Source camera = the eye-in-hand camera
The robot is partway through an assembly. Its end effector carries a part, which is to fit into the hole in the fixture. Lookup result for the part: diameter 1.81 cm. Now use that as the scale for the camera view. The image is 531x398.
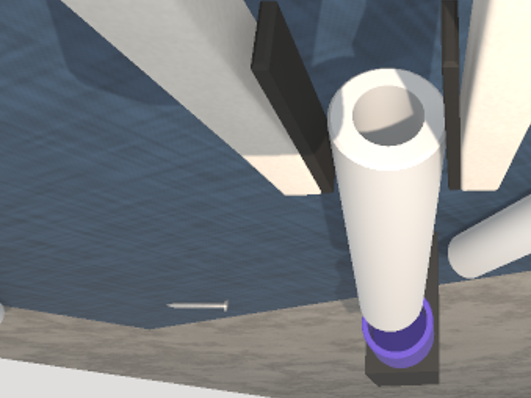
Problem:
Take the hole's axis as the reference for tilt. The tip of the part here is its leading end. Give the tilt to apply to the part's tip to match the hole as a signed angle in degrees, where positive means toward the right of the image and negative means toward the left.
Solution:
+4°
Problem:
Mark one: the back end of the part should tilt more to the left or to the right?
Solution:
left
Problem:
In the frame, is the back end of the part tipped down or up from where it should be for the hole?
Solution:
up
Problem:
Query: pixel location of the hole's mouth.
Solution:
[397, 320]
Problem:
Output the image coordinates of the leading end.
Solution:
[391, 299]
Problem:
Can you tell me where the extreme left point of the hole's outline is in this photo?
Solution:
[367, 320]
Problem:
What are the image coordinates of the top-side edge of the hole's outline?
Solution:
[399, 291]
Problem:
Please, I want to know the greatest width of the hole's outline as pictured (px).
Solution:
62 px
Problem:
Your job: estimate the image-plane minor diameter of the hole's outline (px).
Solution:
58 px
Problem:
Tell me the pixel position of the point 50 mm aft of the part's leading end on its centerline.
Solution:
[390, 236]
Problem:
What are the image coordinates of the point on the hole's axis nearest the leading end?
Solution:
[390, 302]
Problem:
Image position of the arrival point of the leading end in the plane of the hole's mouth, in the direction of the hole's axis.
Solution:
[398, 318]
